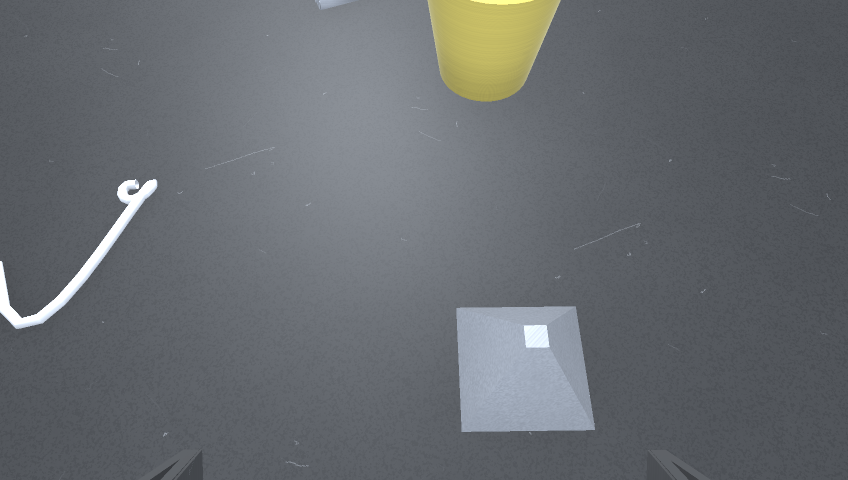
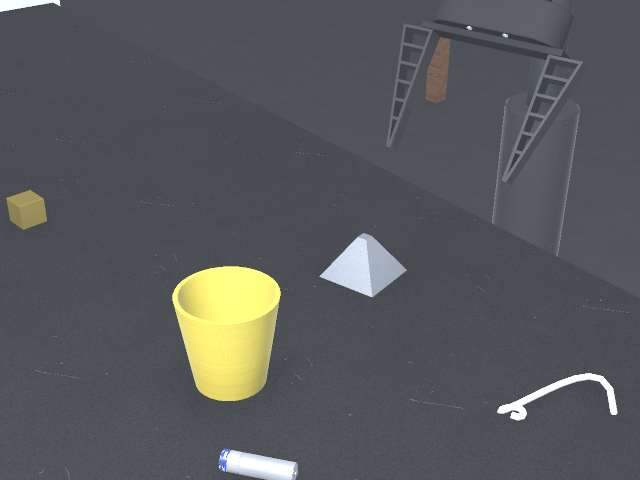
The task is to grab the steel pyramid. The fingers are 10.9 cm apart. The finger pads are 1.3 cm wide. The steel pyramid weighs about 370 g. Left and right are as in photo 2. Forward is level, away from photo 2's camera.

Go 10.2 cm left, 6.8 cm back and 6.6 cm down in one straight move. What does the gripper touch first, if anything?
Nothing
